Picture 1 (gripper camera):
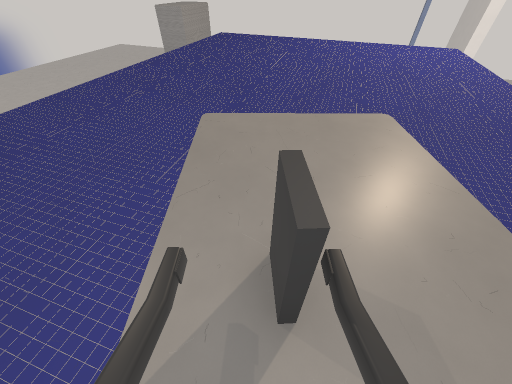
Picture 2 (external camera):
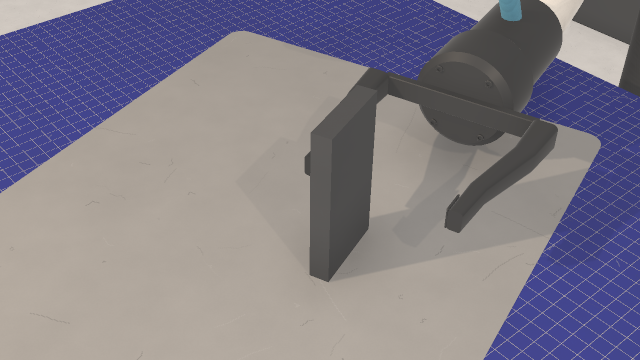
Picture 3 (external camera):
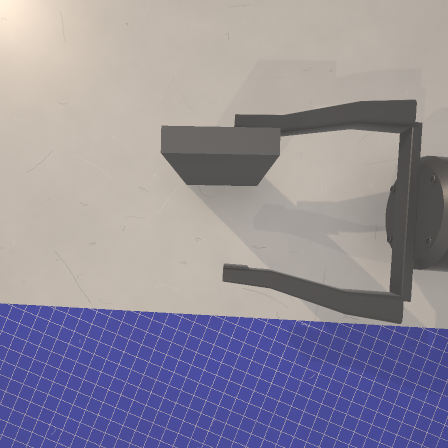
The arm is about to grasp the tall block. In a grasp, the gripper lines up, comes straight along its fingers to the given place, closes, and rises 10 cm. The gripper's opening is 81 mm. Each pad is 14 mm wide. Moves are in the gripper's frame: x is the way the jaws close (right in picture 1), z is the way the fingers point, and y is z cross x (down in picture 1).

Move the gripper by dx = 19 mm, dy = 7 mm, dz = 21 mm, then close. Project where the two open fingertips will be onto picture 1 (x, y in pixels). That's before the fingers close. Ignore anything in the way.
[223, 232] and [342, 233]

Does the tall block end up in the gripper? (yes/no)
yes
